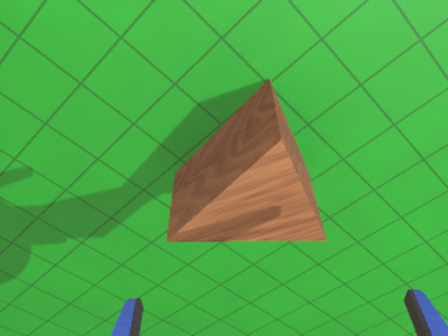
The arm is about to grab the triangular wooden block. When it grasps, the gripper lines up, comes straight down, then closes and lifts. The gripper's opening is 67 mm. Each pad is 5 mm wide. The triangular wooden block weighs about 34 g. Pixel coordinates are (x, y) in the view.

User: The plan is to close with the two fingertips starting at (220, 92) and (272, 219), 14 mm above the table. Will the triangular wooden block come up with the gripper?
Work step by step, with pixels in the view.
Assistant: Way in: clear.
The fingers overlap it by 27 mm from their tips.
Width at the pads: 34 mm
Once gripped, the pads press on it about 25° from head-on.
Weight: about 34 g
Center of mass: (253, 174), 1 mm horizontally from the middle of where it's gripped
The pads can hold that.
Answer: Yes
